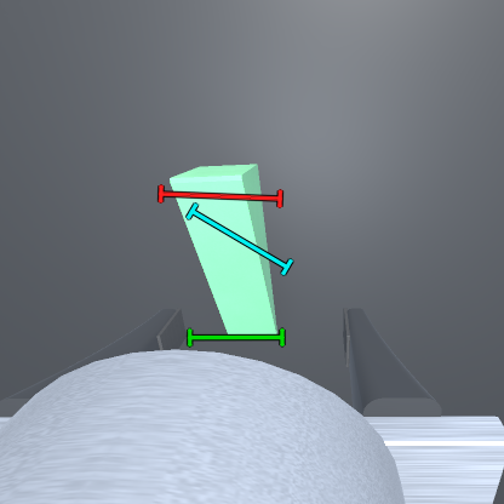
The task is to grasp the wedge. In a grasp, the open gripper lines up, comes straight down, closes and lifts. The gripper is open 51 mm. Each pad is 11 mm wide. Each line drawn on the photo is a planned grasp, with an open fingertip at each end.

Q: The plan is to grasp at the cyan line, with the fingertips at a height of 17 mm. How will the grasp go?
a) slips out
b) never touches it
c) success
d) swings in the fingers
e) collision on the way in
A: e
